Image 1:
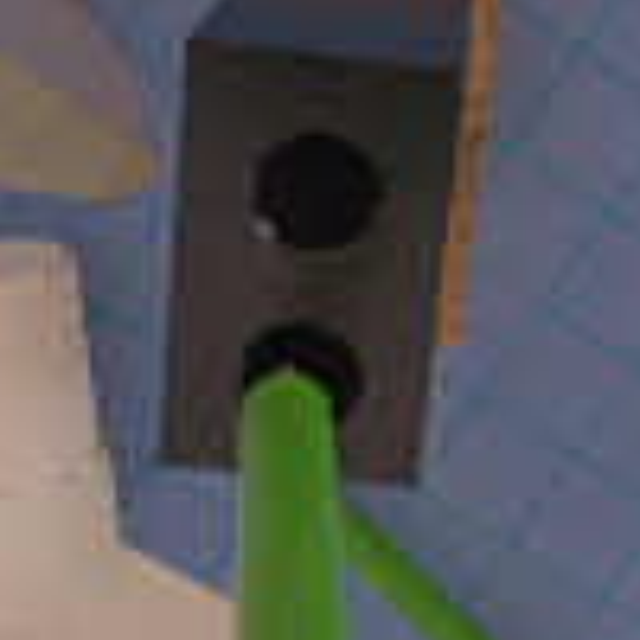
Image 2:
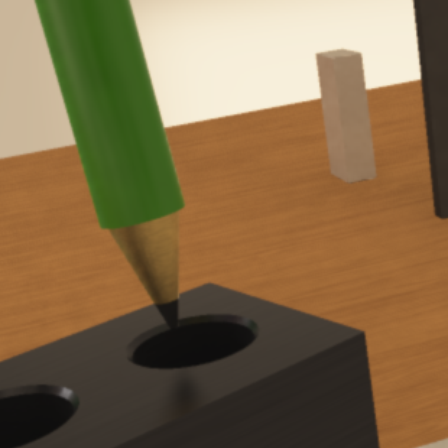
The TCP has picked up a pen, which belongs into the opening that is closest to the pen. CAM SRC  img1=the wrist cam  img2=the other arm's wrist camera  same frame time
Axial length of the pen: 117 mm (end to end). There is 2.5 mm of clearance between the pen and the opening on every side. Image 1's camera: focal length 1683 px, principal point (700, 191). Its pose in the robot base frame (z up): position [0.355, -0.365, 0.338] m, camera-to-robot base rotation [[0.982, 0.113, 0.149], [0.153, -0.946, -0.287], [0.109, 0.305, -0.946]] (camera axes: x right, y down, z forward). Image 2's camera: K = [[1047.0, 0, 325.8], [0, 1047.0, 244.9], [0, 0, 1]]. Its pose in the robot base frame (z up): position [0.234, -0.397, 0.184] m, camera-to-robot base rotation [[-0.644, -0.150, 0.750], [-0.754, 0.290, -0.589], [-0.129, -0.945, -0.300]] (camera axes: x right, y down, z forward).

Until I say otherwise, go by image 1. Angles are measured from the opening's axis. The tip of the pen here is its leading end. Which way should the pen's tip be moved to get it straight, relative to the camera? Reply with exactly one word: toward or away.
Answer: toward
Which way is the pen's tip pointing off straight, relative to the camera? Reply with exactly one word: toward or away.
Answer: away
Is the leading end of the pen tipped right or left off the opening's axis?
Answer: left
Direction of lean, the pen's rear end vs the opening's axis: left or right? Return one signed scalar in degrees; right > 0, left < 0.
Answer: 6.9
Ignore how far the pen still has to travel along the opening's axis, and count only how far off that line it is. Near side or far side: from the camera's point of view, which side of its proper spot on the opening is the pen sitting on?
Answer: Near side
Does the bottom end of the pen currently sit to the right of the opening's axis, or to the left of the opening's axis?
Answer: left
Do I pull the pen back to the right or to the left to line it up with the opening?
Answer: right
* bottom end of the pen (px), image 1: (285, 367)
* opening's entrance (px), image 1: (299, 381)
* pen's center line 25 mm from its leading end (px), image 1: (286, 455)
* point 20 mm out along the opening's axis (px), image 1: (279, 452)
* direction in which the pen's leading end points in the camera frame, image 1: [-0.24, -0.29, 0.93]
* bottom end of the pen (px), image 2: (174, 327)
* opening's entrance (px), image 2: (192, 339)
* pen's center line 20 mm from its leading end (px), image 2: (128, 166)
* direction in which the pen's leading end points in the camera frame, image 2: [0.23, 0.95, 0.22]
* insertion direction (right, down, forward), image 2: [0.13, 0.95, 0.30]
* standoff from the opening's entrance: 3.3 mm
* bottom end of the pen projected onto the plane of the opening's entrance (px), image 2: (178, 352)
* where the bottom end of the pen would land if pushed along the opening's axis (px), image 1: (288, 357)
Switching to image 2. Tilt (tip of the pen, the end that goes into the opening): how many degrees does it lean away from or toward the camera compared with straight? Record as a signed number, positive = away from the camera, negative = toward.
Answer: -5.7°
